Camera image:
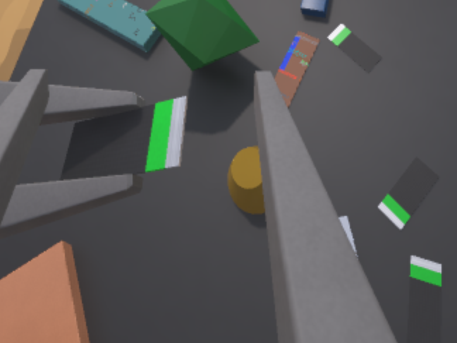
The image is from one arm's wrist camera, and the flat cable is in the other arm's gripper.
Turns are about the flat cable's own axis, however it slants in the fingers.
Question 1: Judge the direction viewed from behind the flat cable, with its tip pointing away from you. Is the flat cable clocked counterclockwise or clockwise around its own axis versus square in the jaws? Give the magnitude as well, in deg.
12° counterclockwise

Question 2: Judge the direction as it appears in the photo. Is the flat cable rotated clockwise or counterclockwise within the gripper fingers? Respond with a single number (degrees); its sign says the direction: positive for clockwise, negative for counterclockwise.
12

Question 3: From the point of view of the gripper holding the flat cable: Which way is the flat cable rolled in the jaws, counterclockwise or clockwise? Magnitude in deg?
12° counterclockwise
